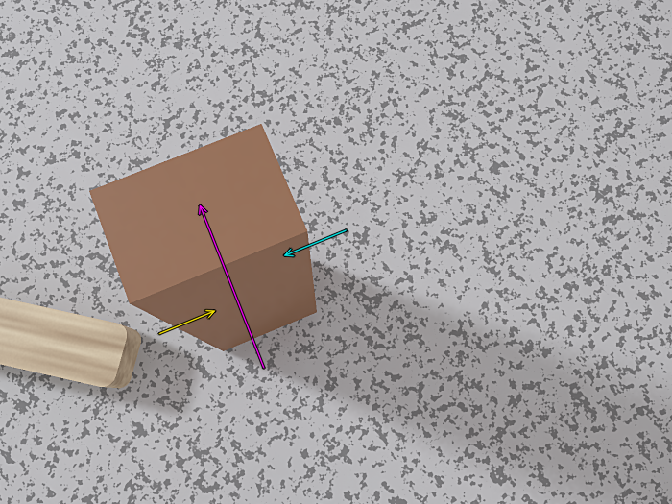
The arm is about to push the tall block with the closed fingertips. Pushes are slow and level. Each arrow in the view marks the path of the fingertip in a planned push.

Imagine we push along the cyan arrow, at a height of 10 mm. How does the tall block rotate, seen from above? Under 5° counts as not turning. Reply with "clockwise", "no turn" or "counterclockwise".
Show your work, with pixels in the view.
The push goes from [346, 230] to [285, 255].
In the view, it goes mostly left.
The center of mass is at [236, 269]. Projected to the push's height, it's at [255, 296].
The push's line passes above the center of mass.
Pushing left, above the center of mass, turns it counterclockwise.
Answer: counterclockwise
